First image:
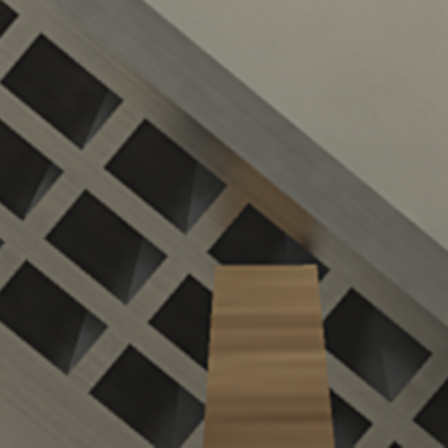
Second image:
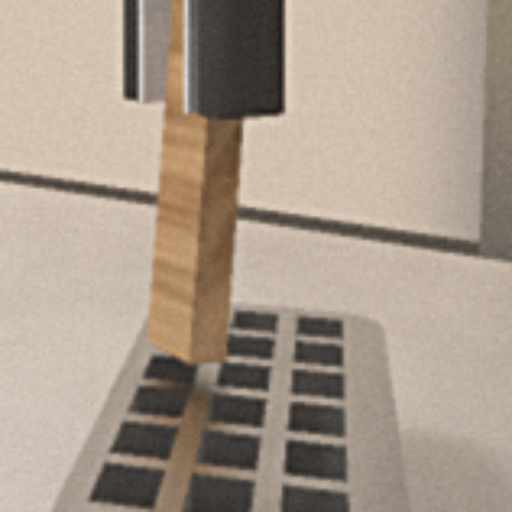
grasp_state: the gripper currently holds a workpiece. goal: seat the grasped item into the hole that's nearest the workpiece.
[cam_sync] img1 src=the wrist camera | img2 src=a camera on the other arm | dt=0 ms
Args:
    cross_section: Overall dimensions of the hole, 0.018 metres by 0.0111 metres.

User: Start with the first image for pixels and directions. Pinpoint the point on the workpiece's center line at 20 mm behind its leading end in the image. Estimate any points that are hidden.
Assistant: (267, 382)

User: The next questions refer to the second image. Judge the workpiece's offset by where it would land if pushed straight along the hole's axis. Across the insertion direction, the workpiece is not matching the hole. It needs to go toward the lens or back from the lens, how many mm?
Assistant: Toward the lens, 1.4 mm.

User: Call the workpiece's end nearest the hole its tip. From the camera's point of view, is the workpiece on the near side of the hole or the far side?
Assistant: The far side.

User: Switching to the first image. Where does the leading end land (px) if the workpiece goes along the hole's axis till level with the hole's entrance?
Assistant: (265, 279)

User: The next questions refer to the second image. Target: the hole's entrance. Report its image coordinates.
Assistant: (171, 368)

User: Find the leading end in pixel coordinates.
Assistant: (185, 354)

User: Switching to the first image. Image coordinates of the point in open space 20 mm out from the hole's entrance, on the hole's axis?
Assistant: (268, 337)

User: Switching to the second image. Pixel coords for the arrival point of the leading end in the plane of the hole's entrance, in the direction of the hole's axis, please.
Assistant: (185, 367)

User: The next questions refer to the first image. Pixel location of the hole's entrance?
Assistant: (268, 261)

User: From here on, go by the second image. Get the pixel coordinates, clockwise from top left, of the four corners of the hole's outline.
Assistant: (152, 354), (201, 359), (193, 383), (141, 378)

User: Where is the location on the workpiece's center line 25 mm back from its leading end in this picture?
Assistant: (193, 242)

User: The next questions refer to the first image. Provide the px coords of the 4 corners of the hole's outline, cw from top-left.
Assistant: (248, 202), (331, 269), (288, 319), (206, 252)

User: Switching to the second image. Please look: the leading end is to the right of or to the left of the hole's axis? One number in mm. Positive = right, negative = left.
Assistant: +2.9

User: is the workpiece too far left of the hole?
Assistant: no

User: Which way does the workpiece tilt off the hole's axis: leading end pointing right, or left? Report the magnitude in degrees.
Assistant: 3 degrees left

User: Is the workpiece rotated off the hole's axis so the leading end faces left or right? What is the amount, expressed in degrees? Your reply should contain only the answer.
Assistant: 3 degrees left

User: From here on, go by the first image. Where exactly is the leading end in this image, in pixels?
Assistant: (265, 290)

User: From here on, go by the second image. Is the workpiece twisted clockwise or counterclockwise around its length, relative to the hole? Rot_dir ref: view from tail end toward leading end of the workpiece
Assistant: Counterclockwise

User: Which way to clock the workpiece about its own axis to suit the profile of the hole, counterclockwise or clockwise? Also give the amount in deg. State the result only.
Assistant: 40 degrees clockwise

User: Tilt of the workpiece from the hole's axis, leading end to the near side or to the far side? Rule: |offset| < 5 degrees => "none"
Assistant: none

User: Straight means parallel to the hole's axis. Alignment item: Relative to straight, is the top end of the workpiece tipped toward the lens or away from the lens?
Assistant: The top end is tipped 3° away from the lens.

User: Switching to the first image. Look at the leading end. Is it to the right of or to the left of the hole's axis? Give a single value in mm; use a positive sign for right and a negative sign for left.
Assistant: -0.5
